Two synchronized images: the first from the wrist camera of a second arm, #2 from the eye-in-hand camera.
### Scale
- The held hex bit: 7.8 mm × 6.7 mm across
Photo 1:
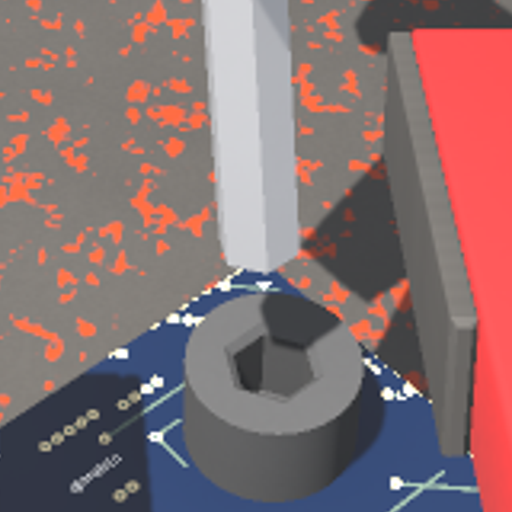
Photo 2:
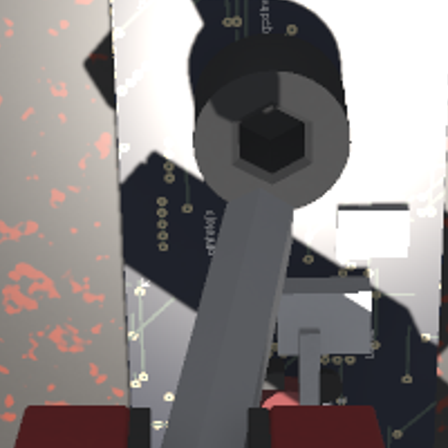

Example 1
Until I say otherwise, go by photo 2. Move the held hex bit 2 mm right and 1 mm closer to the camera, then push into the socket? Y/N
No. Tilt the held hex bit's back end 7° right, pivoting on its leading end. Then make that move, and guide it straight in.
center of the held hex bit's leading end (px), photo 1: (259, 249)
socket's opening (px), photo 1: (273, 361)
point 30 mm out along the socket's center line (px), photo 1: (287, 137)
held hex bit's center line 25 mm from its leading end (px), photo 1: (246, 28)
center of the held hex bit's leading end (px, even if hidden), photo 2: (260, 219)
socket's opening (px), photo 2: (271, 143)
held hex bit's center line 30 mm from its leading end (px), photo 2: (223, 376)
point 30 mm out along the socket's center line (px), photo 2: (279, 282)
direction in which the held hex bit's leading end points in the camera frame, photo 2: [0.13, -0.49, 0.86]
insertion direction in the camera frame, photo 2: [0.01, -0.50, 0.87]
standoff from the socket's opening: 15 mm
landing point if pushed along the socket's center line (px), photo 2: (257, 153)
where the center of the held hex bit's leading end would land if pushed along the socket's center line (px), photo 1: (254, 357)
